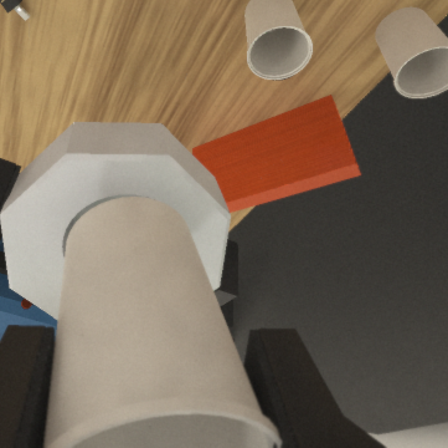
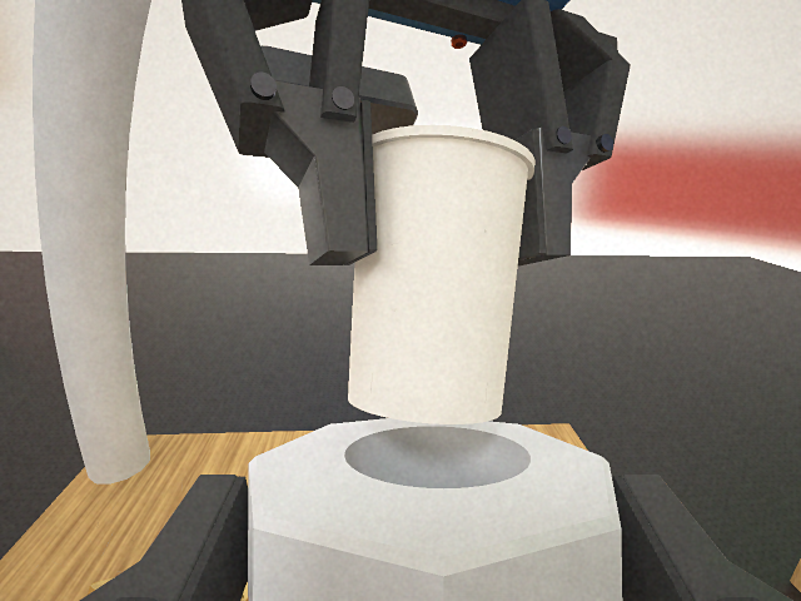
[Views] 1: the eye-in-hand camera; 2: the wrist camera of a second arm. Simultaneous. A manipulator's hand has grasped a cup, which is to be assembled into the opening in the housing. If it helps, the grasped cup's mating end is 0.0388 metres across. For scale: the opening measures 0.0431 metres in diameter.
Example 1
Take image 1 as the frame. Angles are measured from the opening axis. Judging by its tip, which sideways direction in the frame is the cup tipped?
Left
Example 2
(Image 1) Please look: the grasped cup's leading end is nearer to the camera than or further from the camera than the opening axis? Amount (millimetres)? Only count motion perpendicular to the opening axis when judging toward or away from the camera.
8.0 mm nearer
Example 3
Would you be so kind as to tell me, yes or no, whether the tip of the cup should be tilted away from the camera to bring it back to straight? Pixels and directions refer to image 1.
Yes
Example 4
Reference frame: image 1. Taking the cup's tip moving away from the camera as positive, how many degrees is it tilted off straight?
-2.7°
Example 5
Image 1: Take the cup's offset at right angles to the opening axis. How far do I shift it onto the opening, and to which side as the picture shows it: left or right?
0.9 mm to the left
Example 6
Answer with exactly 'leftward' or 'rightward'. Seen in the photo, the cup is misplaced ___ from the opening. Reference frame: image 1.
rightward
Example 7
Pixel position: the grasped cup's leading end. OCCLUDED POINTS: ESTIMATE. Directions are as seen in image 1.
(129, 248)
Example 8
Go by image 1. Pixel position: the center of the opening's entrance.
(126, 248)
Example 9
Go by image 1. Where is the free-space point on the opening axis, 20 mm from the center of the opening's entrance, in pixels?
(127, 293)
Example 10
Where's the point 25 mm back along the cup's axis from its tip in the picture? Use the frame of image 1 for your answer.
(138, 315)
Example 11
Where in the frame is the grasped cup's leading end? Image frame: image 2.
(424, 402)
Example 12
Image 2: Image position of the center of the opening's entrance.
(436, 450)
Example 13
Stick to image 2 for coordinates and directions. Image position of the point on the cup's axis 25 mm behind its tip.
(431, 305)
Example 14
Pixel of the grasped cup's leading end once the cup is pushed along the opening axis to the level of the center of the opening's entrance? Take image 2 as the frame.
(424, 440)
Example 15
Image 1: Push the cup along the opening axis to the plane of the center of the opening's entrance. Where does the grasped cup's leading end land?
(128, 229)
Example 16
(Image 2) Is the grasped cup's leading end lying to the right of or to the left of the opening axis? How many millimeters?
3.0 mm left
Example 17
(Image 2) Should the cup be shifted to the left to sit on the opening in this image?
No
